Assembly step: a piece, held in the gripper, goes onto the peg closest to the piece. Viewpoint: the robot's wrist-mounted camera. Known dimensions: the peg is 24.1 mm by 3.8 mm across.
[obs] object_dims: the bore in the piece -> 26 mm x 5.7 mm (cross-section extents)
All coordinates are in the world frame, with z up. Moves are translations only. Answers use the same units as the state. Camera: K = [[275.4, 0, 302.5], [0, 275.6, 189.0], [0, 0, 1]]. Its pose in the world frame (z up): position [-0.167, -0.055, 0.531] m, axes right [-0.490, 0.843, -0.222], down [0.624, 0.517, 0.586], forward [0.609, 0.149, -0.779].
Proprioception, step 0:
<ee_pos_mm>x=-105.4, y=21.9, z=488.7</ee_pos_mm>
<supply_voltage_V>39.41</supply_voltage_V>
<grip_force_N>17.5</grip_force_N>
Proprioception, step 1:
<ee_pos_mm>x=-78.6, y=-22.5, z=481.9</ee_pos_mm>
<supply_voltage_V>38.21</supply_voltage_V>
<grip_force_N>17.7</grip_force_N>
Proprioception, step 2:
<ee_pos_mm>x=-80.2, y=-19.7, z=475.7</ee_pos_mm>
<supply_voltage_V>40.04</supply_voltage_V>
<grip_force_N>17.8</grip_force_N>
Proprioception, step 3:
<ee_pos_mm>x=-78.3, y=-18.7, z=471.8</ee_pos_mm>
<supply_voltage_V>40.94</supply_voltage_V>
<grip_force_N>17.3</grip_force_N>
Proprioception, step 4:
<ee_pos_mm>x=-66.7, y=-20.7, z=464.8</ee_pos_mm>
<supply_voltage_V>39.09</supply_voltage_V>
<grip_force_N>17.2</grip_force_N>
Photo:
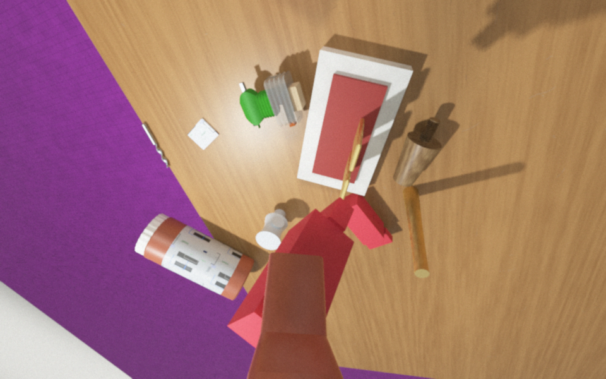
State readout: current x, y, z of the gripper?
x=-66.7, y=-20.7, z=464.8
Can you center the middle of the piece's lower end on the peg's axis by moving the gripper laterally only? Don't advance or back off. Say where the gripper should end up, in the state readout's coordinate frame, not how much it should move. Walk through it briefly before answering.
Now at x=-66.7, y=-20.7, z=464.8
Move by x=-3.2, y=8.4, z=0.0
x: -66.7 - 3.2 = -69.9
y: -20.7 + 8.4 = -12.3
z: 464.8 + 0.0 = 464.8
Final answer: x=-69.9, y=-12.3, z=464.8
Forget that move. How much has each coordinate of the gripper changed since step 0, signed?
x=38.7, y=-42.6, z=-23.9
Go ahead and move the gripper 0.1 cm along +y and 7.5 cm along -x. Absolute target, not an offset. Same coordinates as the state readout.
x=-141.7, y=-19.7, z=464.8
